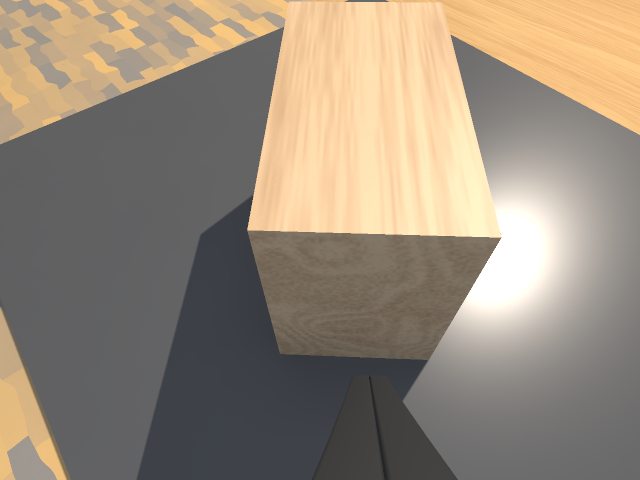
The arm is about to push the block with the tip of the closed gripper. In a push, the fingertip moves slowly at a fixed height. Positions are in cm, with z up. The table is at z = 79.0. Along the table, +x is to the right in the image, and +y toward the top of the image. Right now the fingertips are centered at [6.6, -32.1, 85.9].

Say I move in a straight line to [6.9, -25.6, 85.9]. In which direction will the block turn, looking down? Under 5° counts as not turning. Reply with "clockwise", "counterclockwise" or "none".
none

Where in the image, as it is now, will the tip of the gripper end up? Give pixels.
[362, 195]

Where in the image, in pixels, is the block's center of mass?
[359, 182]
